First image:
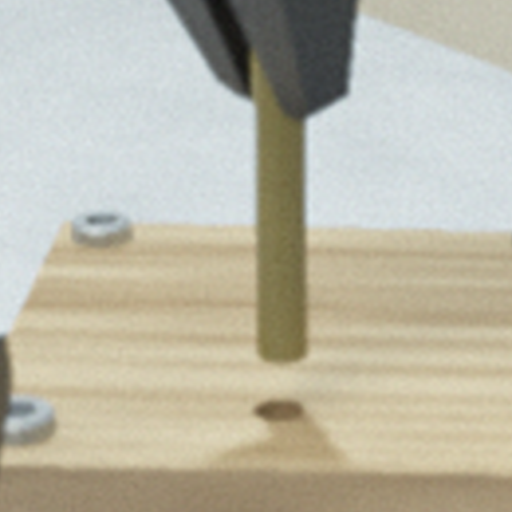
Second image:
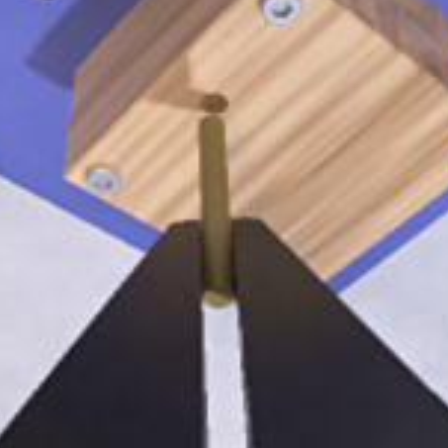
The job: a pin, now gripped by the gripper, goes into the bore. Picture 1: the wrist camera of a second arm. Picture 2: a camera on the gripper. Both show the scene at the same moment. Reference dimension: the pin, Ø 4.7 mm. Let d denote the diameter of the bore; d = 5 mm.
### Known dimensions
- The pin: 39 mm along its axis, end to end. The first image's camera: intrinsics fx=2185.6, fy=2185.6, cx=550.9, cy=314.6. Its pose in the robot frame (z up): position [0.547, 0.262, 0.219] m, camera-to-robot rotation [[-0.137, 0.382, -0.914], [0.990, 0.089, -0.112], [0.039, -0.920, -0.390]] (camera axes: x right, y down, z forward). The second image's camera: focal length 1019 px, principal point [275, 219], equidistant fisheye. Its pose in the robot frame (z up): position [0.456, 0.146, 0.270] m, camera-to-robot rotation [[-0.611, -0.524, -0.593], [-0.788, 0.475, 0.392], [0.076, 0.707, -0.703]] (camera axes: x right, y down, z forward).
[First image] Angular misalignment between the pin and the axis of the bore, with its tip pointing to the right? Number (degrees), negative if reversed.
0
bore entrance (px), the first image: [279, 410]
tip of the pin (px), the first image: [282, 353]
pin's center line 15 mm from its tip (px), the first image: [281, 200]
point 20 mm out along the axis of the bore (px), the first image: [277, 209]
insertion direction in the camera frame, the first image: [-0.04, 0.92, 0.39]
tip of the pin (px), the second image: [211, 125]
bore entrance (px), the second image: [214, 103]
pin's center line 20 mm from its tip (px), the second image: [215, 207]
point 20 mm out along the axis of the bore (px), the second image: [218, 181]
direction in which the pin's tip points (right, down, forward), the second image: [-0.08, -0.71, 0.70]
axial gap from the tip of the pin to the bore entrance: 6.1 mm
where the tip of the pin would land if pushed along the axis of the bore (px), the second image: [210, 103]
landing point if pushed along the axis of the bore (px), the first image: [283, 413]
